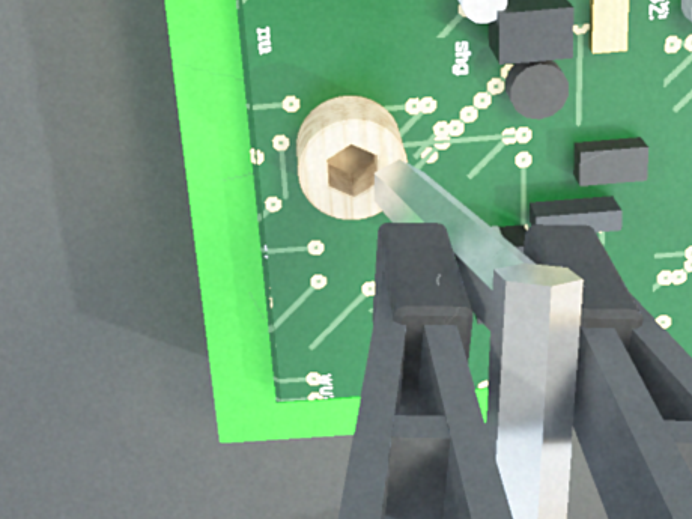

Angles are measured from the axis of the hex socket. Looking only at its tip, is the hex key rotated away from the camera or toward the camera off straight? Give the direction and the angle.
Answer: Away from the camera, 10.7°

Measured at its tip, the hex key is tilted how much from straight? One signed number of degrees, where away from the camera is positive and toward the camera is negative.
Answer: +10.7°

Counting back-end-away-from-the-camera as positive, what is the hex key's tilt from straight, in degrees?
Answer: -10.7 degrees

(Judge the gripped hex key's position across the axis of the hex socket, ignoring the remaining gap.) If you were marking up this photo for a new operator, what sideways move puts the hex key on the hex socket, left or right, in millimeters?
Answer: Left, 4.5 mm

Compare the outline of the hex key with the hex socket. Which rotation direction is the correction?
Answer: Counterclockwise

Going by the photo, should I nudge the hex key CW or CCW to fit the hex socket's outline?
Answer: Nudge it 6.0° CCW.

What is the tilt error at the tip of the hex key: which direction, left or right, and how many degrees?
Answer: Left, 8.1°

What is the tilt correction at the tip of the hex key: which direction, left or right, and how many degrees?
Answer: Right, 8.1°

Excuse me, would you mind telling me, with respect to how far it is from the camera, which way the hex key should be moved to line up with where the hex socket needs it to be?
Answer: Farther from the camera
